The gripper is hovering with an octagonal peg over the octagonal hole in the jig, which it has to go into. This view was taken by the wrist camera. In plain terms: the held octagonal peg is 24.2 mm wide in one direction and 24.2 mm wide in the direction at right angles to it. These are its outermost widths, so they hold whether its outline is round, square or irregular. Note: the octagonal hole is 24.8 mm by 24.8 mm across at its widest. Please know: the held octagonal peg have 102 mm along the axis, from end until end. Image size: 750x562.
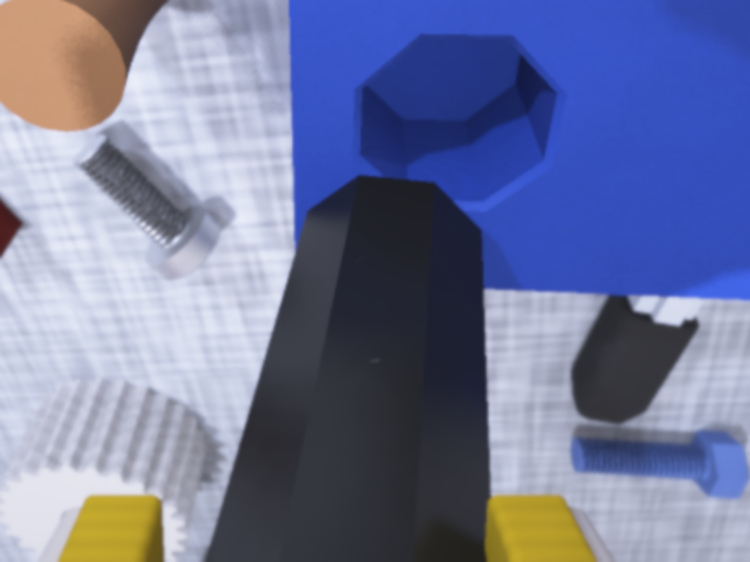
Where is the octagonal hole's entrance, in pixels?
(455, 129)
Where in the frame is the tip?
(390, 248)
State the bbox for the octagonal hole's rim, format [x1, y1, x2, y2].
[360, 41, 556, 205]
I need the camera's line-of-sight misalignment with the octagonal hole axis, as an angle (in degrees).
32
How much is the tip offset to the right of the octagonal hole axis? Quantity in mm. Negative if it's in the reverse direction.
-10
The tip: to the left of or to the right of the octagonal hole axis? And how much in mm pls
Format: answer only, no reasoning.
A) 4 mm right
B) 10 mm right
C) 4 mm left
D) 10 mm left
D
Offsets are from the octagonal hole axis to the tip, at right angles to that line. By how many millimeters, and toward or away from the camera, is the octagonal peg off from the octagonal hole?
17 mm away from the camera.
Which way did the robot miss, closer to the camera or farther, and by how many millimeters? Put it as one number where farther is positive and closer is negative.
+17 mm
